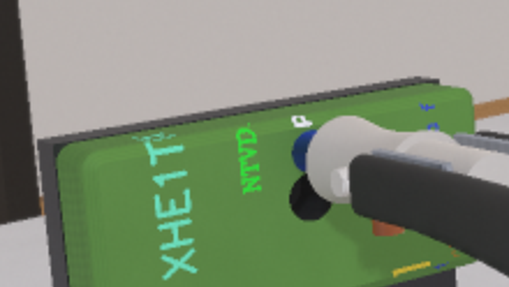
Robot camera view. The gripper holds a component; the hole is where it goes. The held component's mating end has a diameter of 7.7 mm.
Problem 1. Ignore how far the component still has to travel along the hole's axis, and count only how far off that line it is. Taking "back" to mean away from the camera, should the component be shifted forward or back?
back
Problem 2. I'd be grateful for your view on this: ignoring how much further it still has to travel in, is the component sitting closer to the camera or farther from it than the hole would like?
closer
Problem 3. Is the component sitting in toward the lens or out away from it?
in
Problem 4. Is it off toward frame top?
Yes
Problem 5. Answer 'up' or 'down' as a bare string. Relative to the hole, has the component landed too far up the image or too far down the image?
up
